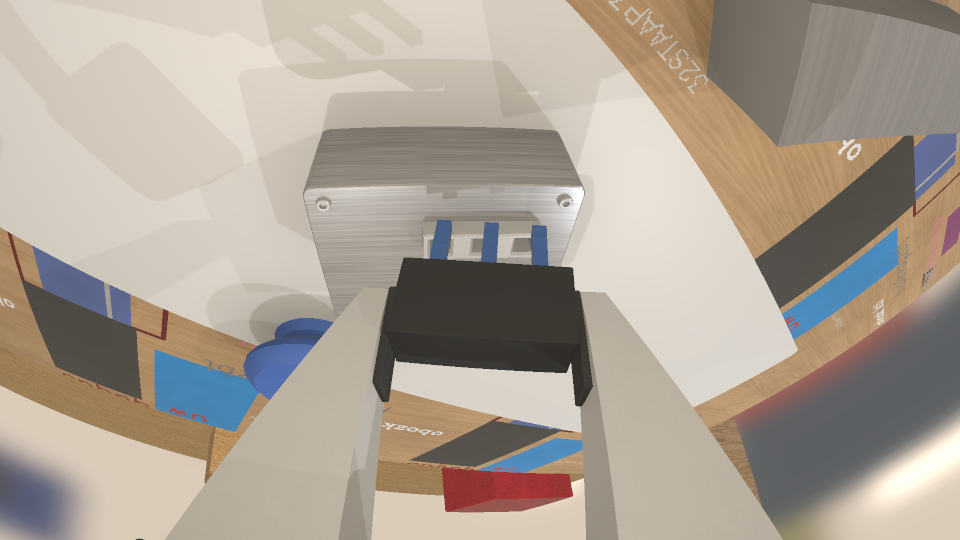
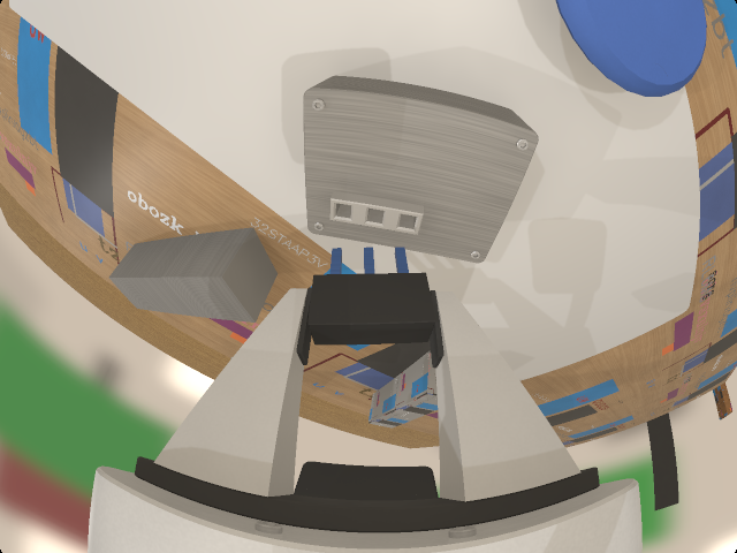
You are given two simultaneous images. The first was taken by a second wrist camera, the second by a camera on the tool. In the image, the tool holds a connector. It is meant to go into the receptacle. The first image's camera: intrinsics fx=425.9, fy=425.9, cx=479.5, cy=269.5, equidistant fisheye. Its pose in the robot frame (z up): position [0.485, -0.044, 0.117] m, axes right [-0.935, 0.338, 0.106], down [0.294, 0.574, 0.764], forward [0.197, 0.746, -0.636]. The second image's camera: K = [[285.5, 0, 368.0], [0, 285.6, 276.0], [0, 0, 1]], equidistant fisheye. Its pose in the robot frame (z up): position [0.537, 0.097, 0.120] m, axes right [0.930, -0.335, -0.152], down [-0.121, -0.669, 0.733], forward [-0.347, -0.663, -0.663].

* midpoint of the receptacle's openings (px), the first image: (482, 247)
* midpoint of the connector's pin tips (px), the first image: (491, 227)
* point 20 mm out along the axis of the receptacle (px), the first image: (491, 305)
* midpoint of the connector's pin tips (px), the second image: (368, 250)
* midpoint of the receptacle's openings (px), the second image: (375, 217)
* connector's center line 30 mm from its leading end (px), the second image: (371, 316)
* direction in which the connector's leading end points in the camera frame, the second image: [-0.03, -0.75, 0.66]
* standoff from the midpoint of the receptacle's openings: 5 mm
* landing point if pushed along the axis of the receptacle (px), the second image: (370, 242)
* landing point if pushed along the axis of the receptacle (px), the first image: (489, 214)
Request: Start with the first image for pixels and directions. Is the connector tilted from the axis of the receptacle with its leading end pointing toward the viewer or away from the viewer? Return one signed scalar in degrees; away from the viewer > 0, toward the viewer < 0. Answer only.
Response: 2
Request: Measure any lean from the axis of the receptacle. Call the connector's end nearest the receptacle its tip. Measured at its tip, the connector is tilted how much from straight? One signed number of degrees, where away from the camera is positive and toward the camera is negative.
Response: +2°
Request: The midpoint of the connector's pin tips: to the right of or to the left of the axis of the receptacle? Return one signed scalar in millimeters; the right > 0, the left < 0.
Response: 3
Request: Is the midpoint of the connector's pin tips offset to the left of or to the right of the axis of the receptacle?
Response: right
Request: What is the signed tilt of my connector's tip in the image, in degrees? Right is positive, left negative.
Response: 10°
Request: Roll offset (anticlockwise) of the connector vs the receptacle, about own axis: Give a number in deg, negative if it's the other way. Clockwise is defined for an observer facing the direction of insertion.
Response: 5
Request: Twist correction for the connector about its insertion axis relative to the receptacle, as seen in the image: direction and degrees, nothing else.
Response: clockwise 5°
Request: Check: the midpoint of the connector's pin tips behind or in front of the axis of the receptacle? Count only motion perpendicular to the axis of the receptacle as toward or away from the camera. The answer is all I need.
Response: in front
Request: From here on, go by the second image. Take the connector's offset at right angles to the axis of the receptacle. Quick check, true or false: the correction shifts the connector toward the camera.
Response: True
